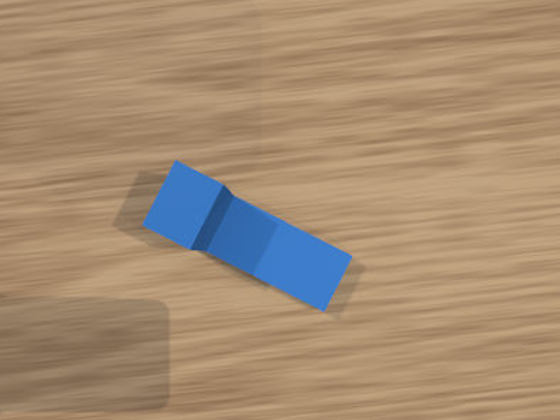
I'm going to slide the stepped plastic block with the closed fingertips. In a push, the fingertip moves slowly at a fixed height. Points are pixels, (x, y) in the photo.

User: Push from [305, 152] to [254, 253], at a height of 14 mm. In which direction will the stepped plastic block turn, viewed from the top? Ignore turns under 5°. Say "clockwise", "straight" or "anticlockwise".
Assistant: clockwise
